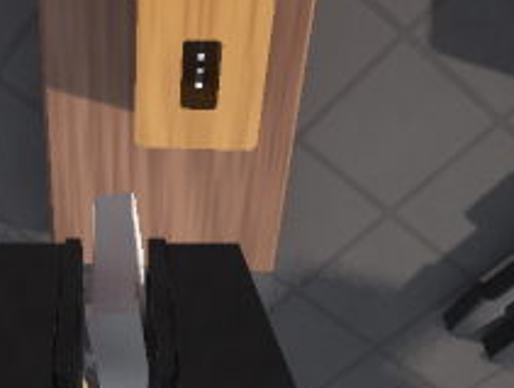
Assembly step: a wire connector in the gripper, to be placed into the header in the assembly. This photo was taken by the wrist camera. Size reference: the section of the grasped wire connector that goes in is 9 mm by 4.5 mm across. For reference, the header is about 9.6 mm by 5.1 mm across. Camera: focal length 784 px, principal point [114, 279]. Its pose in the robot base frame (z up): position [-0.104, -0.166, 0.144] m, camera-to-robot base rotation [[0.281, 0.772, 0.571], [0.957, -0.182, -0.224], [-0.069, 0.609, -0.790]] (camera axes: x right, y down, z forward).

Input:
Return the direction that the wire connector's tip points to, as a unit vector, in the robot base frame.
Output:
[-0.02, -0.06, -1.00]

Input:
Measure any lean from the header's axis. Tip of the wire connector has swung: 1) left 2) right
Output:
1

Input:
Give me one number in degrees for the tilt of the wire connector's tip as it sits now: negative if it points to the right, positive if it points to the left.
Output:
+4°

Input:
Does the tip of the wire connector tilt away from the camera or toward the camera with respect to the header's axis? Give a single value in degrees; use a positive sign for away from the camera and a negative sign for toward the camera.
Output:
0

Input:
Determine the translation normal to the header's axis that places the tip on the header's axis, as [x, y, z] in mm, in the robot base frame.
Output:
[-6.1, 11.4, 0.0]

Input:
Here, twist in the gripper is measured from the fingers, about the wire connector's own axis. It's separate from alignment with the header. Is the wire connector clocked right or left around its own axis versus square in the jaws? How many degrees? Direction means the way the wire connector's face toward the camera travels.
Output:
left, 8°

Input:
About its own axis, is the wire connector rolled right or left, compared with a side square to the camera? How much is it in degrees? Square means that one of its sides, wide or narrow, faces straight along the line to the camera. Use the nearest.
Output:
left, 7°

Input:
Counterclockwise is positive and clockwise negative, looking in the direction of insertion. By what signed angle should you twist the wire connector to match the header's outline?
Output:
-8°

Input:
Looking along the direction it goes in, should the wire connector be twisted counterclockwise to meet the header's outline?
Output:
No.

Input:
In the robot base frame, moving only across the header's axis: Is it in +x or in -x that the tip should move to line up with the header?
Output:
-x

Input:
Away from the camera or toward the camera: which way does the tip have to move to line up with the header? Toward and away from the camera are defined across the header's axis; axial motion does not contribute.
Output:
toward

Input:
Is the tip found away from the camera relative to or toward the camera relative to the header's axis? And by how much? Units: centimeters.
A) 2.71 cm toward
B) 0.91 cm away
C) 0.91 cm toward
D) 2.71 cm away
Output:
B

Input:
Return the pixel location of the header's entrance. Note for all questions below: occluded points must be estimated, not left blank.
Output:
[200, 75]

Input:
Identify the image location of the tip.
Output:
[119, 224]

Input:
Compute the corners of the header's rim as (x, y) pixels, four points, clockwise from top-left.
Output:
[183, 39], [222, 40], [216, 110], [179, 108]

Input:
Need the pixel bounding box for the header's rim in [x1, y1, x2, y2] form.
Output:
[179, 39, 222, 110]

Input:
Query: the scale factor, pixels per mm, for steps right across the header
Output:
7.6

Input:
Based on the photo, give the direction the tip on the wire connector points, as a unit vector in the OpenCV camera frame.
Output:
[0.00, -0.62, 0.79]

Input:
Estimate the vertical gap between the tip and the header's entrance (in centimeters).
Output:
2.25 cm

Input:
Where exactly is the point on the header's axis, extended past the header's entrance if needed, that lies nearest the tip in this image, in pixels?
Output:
[203, 159]

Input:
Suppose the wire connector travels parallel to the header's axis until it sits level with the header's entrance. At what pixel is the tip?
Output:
[129, 135]

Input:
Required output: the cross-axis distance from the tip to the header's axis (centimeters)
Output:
1.29 cm
